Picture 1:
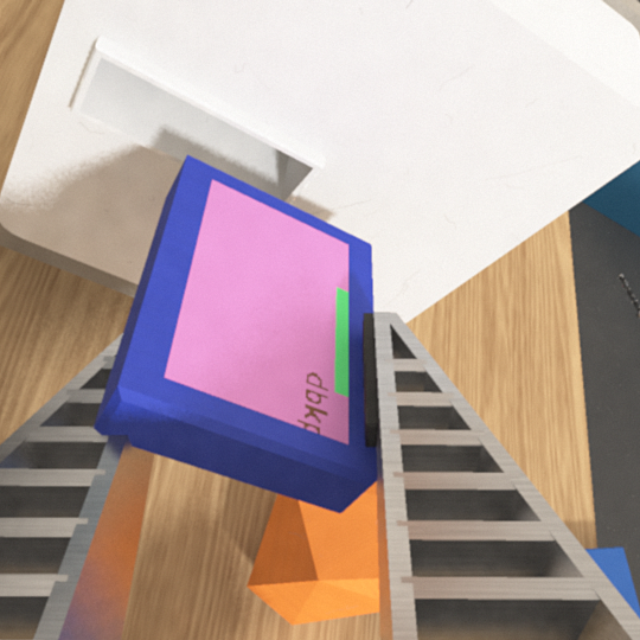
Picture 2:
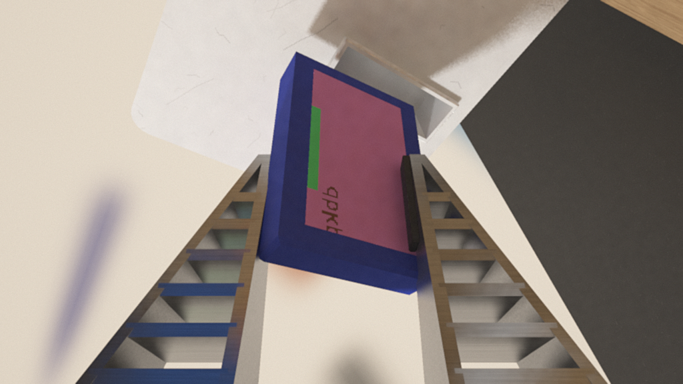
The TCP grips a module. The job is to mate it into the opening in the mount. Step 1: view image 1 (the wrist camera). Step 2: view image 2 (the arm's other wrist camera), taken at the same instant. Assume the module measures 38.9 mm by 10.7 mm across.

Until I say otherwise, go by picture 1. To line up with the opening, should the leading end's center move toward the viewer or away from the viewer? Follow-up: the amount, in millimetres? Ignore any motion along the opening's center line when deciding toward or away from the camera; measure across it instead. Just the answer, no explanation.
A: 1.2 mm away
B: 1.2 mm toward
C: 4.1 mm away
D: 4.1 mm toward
D

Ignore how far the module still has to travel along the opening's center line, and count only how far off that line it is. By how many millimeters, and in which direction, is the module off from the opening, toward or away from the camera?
4.1 mm away from the camera

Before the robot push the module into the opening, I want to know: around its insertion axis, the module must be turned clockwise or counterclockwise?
Clockwise

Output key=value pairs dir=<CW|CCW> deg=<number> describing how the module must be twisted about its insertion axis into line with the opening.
dir=CW deg=2

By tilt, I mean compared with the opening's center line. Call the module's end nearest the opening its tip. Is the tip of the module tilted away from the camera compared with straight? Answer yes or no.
yes

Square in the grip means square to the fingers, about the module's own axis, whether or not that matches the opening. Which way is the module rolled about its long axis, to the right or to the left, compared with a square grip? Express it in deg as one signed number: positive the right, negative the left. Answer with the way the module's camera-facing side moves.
+30

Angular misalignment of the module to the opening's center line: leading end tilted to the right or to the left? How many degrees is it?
Left, 1 degree

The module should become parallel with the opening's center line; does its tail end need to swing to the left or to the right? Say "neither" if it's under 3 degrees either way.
neither

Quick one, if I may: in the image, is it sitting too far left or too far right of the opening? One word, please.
right

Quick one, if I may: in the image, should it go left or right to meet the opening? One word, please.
left
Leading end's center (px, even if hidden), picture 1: (271, 218)
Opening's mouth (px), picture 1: (199, 140)
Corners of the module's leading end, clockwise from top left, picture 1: (191, 158), (363, 242), (342, 270), (174, 193)
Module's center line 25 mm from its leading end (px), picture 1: (260, 304)
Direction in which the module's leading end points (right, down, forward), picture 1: [0.00, -0.70, 0.71]
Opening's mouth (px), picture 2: (390, 97)
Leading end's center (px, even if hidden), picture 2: (349, 90)
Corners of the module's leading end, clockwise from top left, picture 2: (298, 53), (408, 104), (391, 122), (285, 75)
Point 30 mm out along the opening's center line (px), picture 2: (410, 149)
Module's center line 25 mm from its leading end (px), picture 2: (350, 156)
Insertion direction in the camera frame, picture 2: [-0.09, -0.65, 0.75]
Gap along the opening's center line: 10.7 mm
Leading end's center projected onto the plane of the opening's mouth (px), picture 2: (345, 74)
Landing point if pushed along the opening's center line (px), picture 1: (279, 177)

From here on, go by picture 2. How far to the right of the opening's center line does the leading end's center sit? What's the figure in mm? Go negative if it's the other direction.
-11.7

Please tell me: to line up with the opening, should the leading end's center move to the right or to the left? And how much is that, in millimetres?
Right, 11.7 mm
